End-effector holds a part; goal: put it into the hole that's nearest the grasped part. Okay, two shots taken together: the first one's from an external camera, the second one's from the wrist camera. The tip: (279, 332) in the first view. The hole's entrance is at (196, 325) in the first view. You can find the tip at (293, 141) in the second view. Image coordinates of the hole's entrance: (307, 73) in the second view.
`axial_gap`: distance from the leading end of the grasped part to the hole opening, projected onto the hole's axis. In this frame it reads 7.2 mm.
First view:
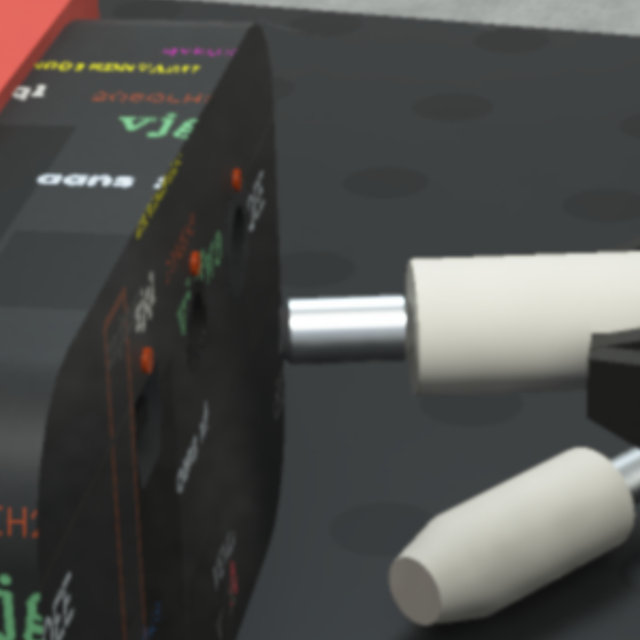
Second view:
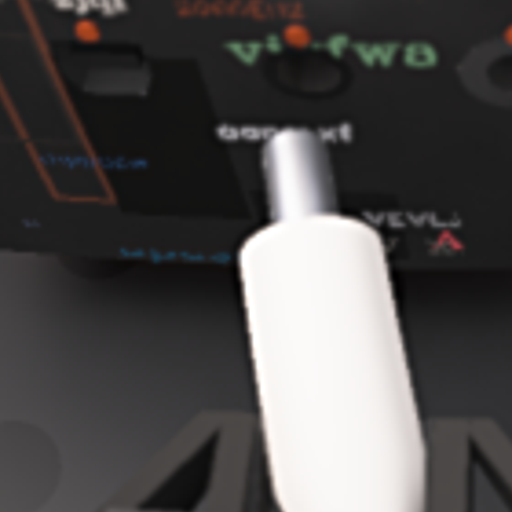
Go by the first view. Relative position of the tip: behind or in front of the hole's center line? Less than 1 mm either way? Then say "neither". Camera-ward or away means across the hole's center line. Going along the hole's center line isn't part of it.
neither
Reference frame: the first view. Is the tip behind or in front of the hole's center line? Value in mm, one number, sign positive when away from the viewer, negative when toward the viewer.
-0.5
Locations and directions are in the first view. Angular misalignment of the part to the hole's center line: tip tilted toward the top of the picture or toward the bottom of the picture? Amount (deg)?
down, 4°
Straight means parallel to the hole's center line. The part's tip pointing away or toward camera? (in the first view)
toward
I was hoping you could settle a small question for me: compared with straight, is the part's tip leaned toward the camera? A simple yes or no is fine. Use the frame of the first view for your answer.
Yes
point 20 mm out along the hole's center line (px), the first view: (435, 336)
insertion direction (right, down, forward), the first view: [-0.98, -0.03, 0.21]
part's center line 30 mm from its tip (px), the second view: (349, 469)
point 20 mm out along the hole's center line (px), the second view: (284, 273)
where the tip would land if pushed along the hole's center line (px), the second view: (301, 73)
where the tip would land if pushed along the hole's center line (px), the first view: (195, 328)
